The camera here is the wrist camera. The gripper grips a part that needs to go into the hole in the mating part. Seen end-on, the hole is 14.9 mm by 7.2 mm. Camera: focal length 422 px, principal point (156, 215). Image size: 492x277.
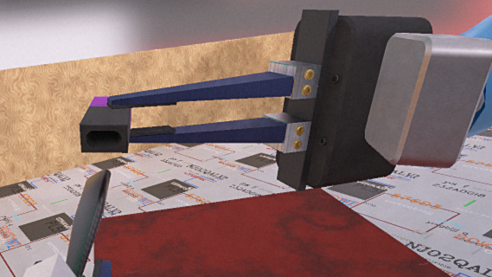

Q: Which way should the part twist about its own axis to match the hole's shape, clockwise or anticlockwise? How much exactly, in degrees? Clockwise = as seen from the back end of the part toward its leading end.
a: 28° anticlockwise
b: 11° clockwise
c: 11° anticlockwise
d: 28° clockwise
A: d
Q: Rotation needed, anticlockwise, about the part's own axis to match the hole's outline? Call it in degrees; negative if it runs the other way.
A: -28
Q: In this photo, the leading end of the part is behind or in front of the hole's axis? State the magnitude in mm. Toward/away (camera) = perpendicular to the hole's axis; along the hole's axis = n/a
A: 14.5 mm behind
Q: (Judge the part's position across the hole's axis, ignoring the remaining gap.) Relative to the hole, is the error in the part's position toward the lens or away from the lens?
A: Away from the lens
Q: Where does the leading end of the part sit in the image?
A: (99, 174)
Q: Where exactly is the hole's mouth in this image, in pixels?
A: (103, 139)
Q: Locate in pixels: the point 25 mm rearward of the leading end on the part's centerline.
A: (93, 198)
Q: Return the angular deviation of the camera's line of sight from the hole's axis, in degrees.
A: 17
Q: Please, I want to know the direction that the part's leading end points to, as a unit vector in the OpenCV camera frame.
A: [-0.03, -0.44, 0.90]
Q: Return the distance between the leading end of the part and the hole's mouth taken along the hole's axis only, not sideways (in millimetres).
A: 2.7
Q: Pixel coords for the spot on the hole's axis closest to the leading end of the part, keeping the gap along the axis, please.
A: (103, 141)
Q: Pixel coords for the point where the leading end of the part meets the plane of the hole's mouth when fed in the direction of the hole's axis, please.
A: (99, 172)
